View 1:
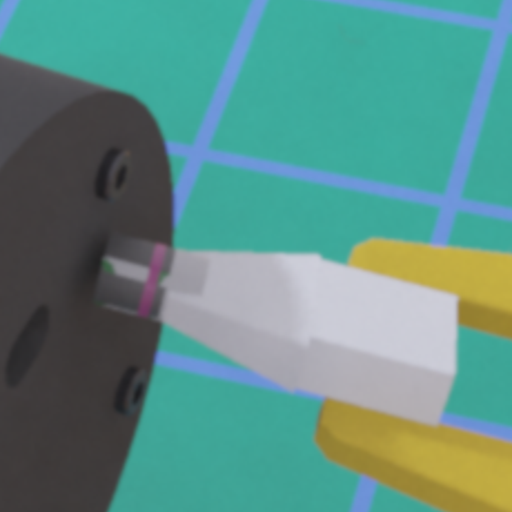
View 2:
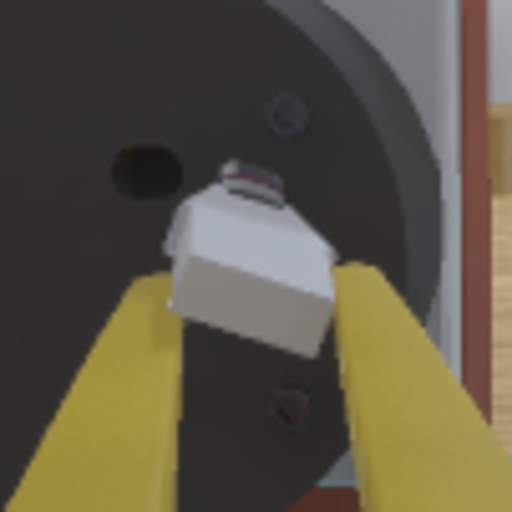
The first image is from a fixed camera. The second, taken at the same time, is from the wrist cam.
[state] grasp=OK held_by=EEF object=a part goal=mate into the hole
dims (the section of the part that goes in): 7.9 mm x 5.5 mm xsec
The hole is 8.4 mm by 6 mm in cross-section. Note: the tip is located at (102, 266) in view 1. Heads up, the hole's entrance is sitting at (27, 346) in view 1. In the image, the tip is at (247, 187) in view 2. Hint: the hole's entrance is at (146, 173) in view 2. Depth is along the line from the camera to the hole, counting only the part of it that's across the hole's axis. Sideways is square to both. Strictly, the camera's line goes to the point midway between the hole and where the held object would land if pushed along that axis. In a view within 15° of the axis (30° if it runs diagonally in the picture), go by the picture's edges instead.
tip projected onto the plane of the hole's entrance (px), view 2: (250, 186)
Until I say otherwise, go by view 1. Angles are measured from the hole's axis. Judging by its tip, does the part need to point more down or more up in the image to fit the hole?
up
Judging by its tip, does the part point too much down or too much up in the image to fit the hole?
down
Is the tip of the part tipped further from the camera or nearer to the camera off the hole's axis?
nearer
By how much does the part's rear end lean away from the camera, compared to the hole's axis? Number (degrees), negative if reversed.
18
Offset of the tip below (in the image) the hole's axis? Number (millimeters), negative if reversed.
-9.2
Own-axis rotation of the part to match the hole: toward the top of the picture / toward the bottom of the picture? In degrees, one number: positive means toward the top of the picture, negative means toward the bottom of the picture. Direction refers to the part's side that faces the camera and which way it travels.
-22
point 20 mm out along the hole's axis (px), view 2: (89, 192)
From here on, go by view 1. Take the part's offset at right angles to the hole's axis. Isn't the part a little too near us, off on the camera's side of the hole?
No
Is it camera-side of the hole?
No.
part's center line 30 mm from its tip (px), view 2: (252, 290)
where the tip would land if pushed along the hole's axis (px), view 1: (89, 262)
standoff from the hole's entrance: 1.3 mm
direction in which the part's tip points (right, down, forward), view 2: [-0.03, -0.24, 0.97]
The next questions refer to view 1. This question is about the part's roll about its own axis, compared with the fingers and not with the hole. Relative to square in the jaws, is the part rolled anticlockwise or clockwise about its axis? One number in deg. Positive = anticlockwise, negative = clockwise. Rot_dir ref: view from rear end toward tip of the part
-22
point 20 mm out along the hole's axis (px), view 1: (227, 418)
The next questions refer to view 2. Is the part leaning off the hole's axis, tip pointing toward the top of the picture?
yes
